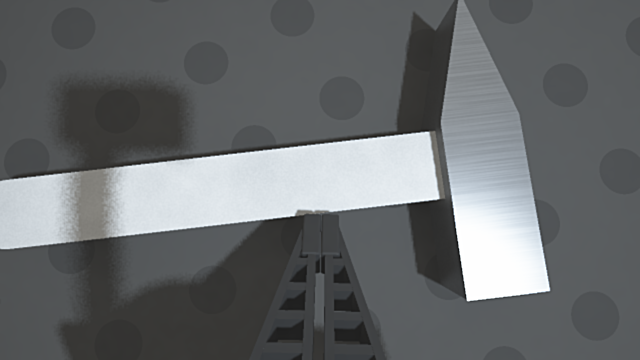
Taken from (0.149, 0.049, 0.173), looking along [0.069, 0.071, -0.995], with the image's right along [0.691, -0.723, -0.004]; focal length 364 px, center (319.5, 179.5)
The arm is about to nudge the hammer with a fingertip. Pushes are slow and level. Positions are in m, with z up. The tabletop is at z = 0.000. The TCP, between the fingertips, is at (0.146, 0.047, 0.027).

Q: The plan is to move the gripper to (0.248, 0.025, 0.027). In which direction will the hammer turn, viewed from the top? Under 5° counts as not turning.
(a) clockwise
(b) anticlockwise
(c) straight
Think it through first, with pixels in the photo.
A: The push goes from (321, 224) to (527, 81).
In the photo, it goes mostly right.
The center of mass is at (448, 174). Projected to the push's height, it's at (458, 170).
The push's line passes above the center of mass.
Pushing right, above the center of mass, turns it clockwise.
Answer: a
